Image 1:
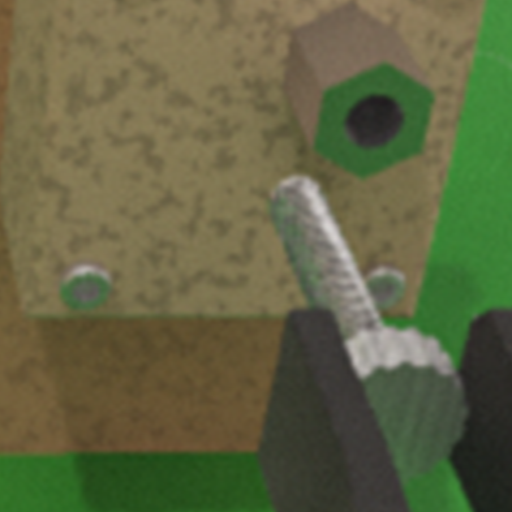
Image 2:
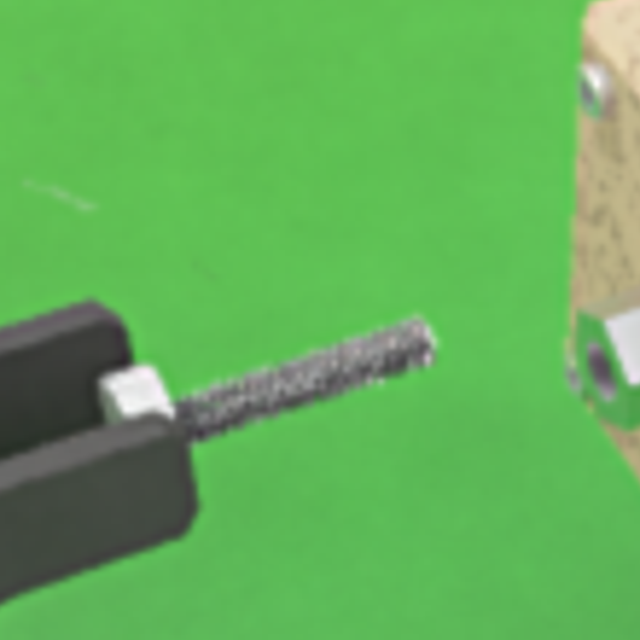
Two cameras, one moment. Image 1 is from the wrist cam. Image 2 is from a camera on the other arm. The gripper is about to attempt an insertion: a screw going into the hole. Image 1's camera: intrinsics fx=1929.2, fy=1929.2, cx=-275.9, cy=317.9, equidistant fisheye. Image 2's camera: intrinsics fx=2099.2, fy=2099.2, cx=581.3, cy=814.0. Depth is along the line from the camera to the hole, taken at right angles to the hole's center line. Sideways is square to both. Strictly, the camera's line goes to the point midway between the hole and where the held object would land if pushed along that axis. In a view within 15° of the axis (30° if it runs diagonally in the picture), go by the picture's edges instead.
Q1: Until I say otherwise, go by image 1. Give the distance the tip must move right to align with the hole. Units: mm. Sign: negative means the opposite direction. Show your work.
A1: Tip at [295, 200], hole at [374, 121]
Gap along the axis ≈ 13.0 mm
Pushed straight in, it lands at [260, 122]
Its miss has a component of 102.6 px left
Scale that way ≈ 10.84 px/mm
Offset = 102.6 / 10.84 = 9.5 mm
Answer: +9.5
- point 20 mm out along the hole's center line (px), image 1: [439, 244]
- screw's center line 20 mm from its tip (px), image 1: [356, 342]
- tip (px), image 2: [425, 340]
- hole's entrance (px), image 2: [601, 370]
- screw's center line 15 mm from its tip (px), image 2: [279, 390]
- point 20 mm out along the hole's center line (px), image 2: [408, 439]
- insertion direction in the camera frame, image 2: [0.88, -0.37, 0.28]
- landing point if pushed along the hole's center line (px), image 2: [547, 299]

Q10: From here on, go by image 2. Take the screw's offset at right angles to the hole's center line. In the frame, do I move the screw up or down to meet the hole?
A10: down
